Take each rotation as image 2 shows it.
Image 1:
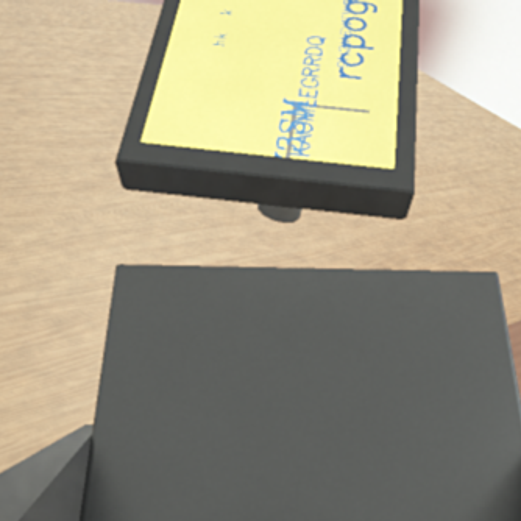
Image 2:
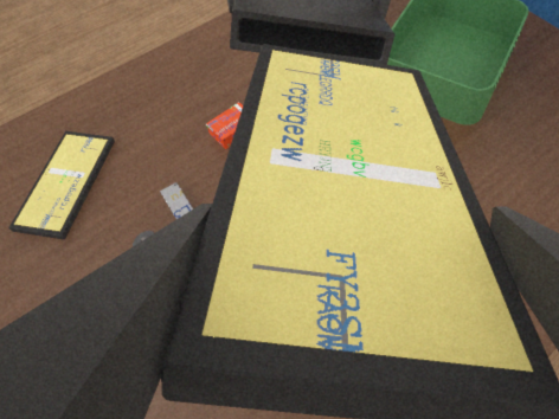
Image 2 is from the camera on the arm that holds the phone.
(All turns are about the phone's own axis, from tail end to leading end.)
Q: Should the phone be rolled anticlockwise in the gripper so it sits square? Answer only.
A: yes

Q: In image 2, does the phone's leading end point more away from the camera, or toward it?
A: away
